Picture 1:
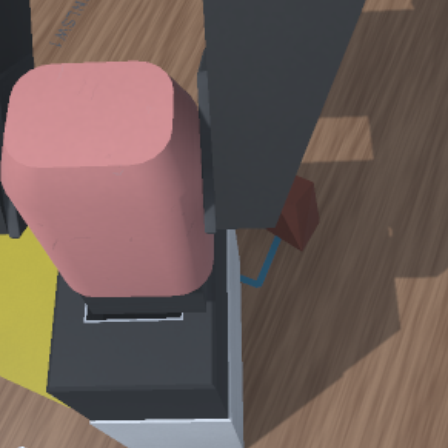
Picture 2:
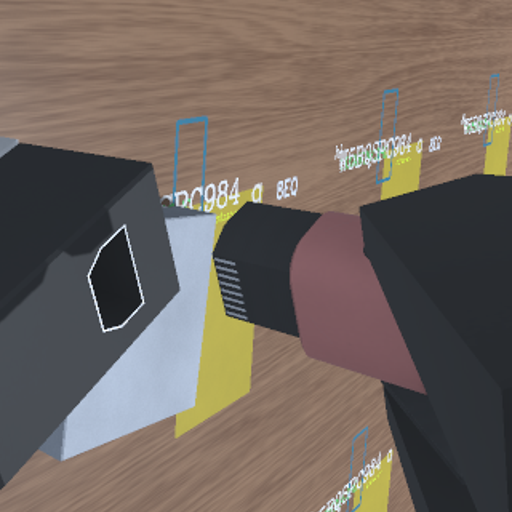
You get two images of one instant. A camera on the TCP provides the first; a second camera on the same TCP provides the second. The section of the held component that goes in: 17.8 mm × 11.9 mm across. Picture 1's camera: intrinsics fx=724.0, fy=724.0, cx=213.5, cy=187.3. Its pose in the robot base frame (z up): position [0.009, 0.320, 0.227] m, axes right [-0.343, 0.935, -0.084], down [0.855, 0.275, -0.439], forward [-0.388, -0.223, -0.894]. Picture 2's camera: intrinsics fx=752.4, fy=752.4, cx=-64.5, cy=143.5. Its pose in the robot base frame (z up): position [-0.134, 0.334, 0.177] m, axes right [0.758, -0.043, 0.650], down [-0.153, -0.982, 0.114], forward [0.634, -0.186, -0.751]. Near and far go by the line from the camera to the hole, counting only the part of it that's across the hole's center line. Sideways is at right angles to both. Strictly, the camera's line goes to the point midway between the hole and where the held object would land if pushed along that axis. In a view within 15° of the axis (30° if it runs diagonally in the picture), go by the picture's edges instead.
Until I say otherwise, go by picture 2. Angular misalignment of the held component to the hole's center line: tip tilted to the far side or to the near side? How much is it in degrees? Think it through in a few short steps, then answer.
If it were straight, the held component would be seen about 64° from end-on
It's seen about 62° from end-on
Its tail end leans 64 - 62 = 2° to the near side, so its tip points to the far side
Final answer: 2 deg to the far side

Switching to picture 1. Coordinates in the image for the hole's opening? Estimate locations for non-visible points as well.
(134, 288)

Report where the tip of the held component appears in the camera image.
(151, 277)

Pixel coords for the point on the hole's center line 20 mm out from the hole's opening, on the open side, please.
(113, 250)

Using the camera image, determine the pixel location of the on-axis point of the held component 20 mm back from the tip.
(131, 225)

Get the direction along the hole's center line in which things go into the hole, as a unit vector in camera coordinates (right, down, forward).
[0.08, 0.44, 0.89]

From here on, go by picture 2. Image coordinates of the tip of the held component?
(236, 264)

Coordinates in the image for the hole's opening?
(115, 284)

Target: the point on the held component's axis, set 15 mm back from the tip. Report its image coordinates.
(330, 287)

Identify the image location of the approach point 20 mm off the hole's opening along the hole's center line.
(214, 314)

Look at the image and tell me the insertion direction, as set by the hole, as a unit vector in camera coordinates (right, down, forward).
[-0.65, -0.11, 0.75]

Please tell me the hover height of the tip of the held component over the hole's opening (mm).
22.1

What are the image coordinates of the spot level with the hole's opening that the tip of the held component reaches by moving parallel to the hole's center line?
(125, 237)

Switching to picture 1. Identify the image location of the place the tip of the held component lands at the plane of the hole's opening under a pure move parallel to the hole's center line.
(170, 316)
